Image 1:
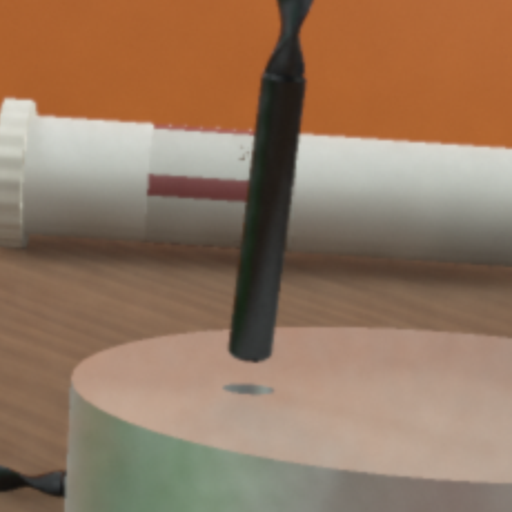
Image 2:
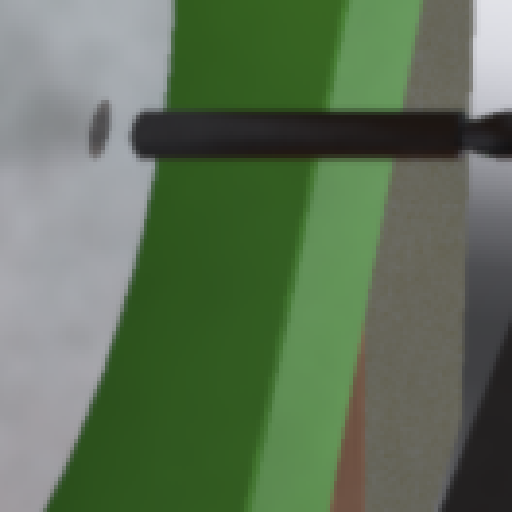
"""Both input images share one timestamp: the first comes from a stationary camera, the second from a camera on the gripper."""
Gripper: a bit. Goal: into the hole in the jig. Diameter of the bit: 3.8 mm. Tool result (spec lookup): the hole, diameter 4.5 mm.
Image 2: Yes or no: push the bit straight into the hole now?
No. Swing the bit's tail end 6° toward the bottom of the picture and 4° further from the camera, pivoting on its leading end. Then slide it straight in.
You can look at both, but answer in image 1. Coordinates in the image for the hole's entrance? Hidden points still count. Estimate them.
[248, 389]
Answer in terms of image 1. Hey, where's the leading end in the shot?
[249, 356]
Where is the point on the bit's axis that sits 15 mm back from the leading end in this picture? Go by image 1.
[270, 185]
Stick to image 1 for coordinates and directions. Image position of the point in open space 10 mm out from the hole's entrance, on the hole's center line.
[255, 272]
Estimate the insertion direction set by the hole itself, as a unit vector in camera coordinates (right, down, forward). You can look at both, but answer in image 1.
[-0.07, 0.98, 0.19]
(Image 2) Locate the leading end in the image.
[138, 134]
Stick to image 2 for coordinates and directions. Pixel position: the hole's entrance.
[100, 129]
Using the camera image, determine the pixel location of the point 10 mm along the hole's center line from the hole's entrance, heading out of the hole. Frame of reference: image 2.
[235, 144]
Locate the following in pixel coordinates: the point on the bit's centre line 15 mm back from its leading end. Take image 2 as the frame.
[339, 134]
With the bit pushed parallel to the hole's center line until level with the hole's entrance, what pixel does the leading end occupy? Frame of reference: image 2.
[100, 130]
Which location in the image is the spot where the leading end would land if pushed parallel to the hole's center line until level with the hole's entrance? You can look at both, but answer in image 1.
[247, 388]
